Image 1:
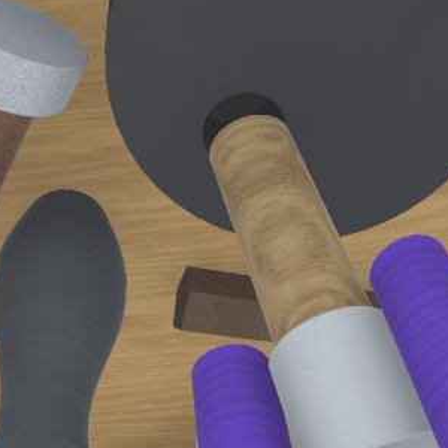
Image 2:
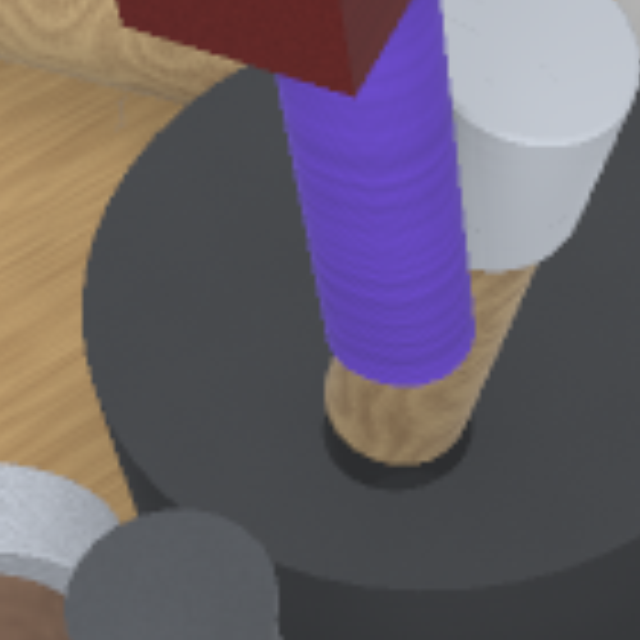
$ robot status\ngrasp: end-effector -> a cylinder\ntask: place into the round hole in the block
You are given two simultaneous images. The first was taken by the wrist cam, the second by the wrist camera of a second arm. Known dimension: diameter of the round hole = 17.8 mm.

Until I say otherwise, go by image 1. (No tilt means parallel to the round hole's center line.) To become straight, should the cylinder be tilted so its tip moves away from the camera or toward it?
It should be tilted so its tip moves away from the camera.
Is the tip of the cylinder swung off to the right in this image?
No.
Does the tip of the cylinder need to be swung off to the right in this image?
Yes.
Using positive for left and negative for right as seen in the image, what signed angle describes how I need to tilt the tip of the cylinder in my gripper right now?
-4°
